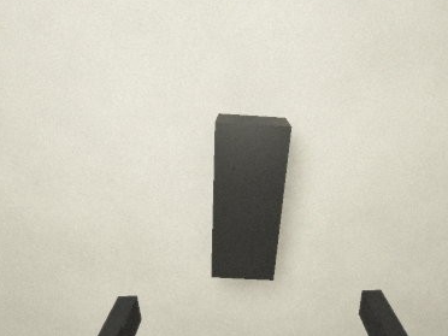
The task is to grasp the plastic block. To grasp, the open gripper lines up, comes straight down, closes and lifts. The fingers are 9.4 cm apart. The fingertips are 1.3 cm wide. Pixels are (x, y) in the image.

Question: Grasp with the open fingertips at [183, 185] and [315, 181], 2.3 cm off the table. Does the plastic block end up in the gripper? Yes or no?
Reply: Yes
